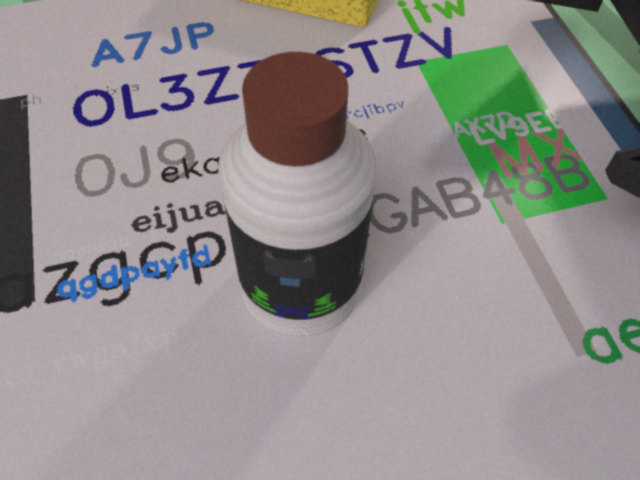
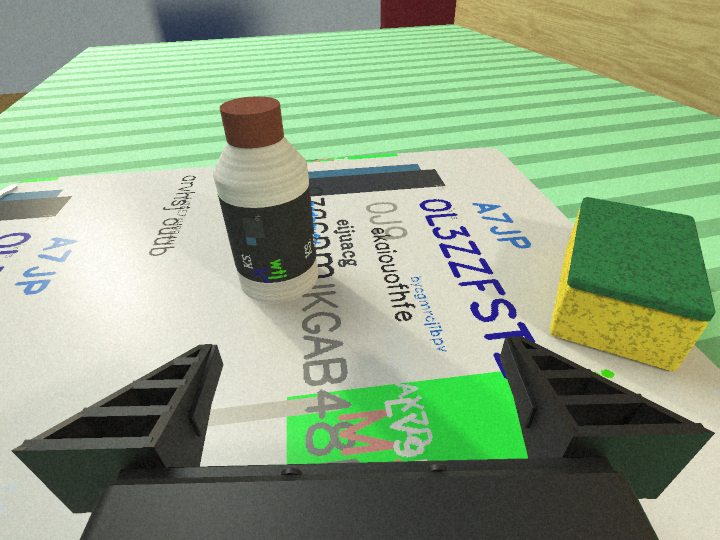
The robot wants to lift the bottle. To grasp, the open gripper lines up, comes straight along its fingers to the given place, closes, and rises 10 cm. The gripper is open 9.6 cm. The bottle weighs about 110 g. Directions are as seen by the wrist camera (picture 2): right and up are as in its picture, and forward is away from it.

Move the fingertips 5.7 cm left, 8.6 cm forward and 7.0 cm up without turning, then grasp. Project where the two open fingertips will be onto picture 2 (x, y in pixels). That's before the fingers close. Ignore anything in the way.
(166, 194) and (343, 189)

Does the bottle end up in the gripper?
Yes.

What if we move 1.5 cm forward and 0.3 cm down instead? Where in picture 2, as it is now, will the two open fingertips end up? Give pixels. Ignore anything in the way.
(234, 354) and (489, 348)

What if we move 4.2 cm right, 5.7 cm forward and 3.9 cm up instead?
(348, 248) and (549, 243)
